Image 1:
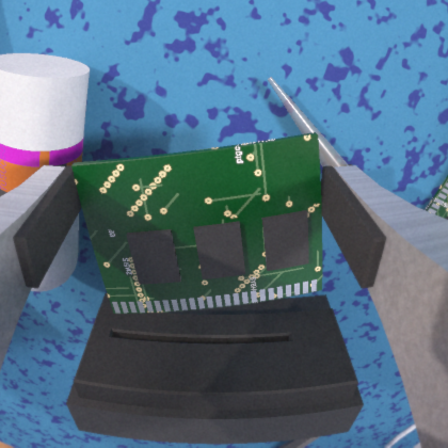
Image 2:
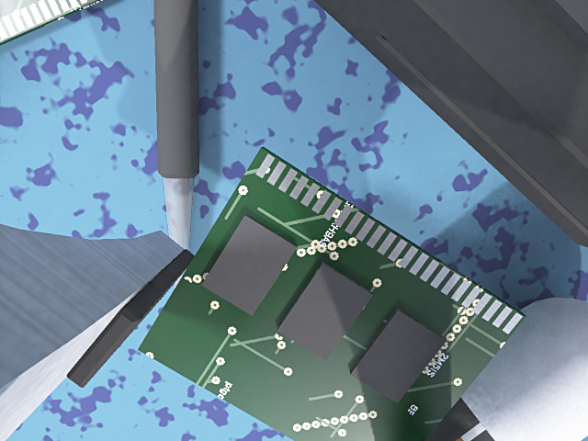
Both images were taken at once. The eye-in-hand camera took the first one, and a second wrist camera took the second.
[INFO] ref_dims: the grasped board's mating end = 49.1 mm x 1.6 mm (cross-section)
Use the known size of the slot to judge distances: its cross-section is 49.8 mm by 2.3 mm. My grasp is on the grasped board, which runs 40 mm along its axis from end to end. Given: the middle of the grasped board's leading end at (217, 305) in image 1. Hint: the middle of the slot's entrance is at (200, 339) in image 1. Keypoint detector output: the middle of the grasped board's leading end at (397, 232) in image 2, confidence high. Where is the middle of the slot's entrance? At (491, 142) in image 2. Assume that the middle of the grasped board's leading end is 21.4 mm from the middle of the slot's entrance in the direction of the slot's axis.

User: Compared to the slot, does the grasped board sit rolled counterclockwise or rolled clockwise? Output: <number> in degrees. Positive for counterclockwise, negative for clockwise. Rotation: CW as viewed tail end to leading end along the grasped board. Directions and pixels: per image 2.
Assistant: 1.9
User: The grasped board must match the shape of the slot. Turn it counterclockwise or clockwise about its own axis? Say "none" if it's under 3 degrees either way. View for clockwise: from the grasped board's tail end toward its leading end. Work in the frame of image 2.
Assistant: none
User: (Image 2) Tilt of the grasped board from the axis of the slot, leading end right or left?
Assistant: Left
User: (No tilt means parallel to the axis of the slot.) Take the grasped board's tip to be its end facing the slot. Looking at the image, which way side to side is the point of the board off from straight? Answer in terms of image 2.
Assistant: Left
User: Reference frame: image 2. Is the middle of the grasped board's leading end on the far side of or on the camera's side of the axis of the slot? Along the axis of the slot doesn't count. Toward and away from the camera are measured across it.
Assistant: Camera's side
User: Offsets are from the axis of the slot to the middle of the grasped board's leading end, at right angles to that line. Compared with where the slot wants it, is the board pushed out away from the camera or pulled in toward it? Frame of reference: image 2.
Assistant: Pulled in
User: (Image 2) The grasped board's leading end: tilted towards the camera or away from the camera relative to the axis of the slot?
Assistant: Towards
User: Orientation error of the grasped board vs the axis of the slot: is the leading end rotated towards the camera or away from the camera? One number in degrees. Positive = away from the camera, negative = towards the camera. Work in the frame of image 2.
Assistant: -5.6
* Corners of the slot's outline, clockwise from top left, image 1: (112, 330), (289, 333), (290, 339), (111, 335)
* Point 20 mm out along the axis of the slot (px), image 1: (200, 290)
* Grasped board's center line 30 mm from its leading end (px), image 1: (199, 195)
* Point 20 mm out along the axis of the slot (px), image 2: (409, 232)
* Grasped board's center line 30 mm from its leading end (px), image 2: (293, 378)
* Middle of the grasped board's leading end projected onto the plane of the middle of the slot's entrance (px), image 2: (494, 124)
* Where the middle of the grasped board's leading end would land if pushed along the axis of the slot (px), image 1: (215, 358)
